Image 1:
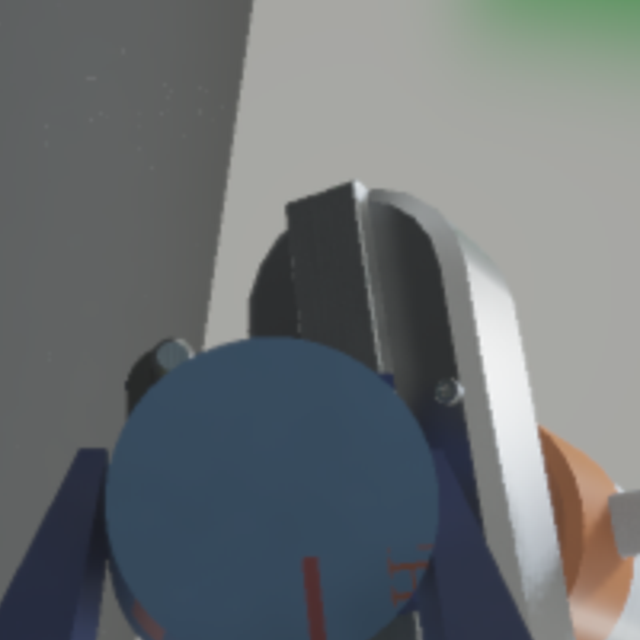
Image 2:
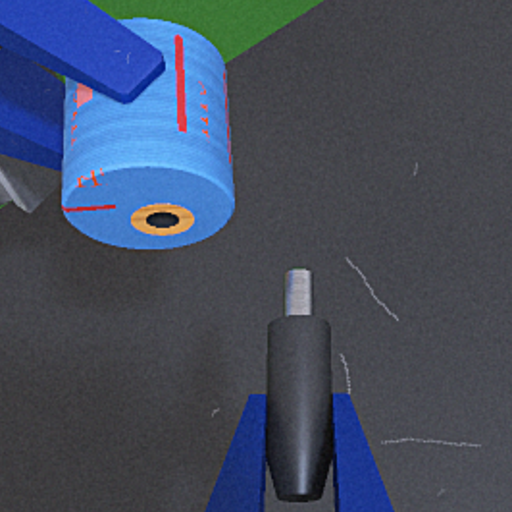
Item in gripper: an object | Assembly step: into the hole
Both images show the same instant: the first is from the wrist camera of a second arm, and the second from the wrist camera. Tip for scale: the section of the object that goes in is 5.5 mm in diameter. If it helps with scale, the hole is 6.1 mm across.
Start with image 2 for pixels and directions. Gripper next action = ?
Swing the object's rear end 5° right, pivoting on its tip. Shift the object 24 mm left and 1 mm closer to the camera. Then slide it straight in.
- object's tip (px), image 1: (173, 356)
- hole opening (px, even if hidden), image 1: (215, 534)
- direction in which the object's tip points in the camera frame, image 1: [0.17, -0.40, -0.90]
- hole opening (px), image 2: (162, 220)
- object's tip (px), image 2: (299, 271)
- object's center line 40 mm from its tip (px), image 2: (299, 491)
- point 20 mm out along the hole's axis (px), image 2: (165, 319)
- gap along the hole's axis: 12 mm
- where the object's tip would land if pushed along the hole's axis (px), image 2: (293, 216)
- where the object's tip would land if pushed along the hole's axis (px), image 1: (176, 328)
